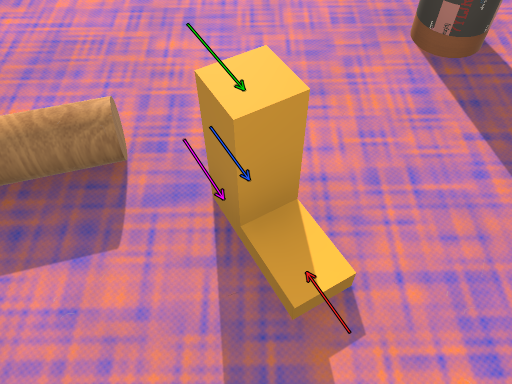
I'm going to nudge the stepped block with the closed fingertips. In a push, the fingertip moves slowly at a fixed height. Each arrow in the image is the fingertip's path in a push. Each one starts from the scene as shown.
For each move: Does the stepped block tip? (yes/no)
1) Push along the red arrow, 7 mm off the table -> no
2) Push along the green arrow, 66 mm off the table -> no
